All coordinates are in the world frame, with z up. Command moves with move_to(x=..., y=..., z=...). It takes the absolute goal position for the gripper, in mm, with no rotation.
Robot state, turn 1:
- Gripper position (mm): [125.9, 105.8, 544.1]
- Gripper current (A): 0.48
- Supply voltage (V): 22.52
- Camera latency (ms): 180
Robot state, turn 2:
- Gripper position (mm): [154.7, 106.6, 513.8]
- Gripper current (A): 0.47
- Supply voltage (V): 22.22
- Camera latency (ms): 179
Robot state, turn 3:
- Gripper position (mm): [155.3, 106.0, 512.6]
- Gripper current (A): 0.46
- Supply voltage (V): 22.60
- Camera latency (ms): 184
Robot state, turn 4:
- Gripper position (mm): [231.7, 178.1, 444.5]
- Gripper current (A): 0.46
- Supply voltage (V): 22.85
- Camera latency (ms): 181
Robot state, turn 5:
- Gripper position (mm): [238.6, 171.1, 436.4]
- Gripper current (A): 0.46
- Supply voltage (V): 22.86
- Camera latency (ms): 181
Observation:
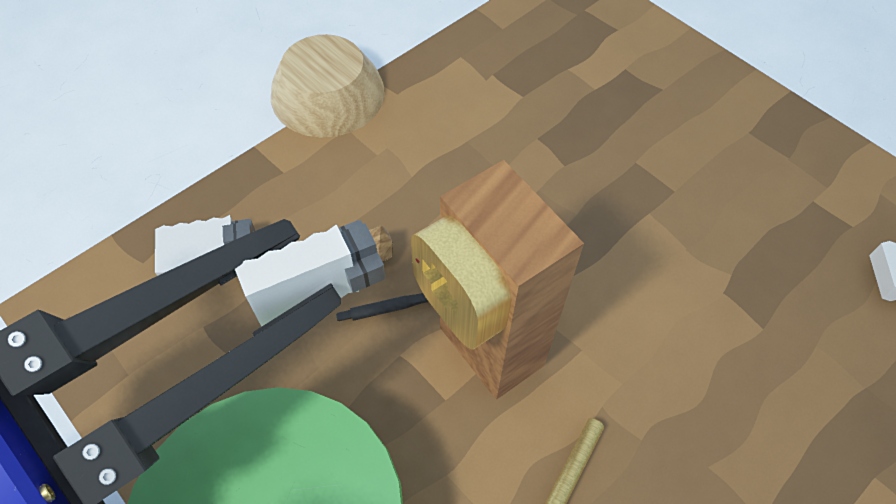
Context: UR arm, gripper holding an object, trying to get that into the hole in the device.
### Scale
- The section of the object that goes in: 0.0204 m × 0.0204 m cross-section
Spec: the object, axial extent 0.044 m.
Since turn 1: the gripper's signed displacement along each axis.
[112.7, 65.3, -107.7]
